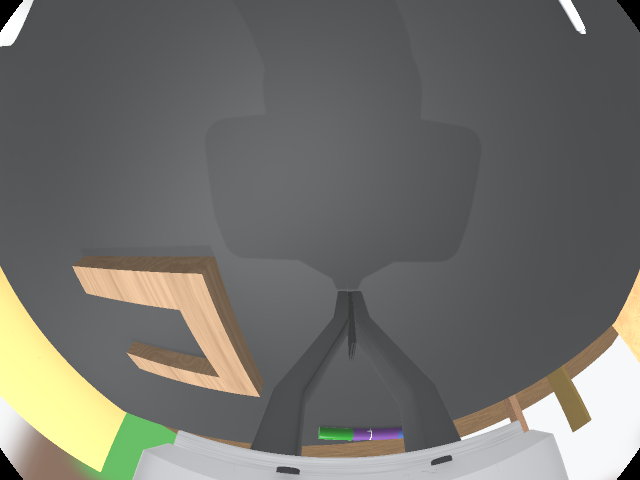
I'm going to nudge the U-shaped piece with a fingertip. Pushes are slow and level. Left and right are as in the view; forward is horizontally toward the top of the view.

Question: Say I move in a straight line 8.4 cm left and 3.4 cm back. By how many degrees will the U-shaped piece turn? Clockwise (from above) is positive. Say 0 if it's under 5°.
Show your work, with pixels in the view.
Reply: The push goes from [348, 301] to [205, 332].
In the view, it goes mostly left.
The center of mass is at [172, 335].
The push's line passes through the center of mass.
Pushing left, through the center of mass, slides it with almost no turn.
Answer: 0

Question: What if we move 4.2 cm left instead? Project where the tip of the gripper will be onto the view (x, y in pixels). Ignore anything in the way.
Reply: [262, 297]

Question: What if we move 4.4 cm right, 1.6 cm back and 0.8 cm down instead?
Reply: [422, 311]

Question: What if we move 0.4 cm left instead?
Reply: [339, 301]
